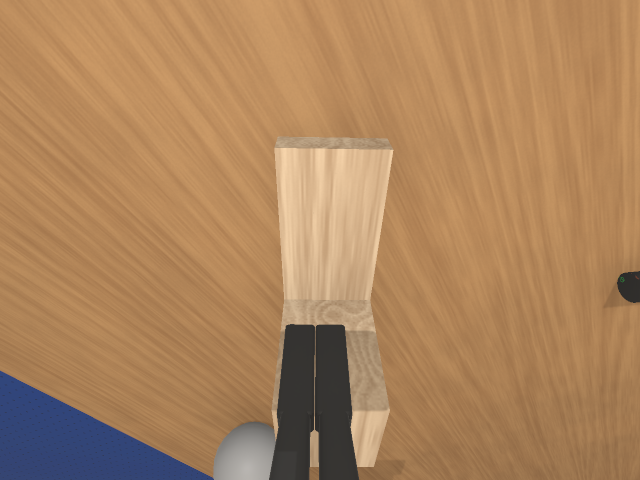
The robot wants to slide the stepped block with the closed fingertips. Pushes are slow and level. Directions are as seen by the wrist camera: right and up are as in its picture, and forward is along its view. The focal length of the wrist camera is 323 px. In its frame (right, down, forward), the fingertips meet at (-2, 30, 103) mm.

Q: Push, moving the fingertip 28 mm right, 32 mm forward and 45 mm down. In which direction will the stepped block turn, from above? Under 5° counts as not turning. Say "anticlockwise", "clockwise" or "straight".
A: clockwise

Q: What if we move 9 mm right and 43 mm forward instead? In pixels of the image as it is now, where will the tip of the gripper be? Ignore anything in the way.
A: (336, 306)

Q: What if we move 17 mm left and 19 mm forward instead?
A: (270, 319)
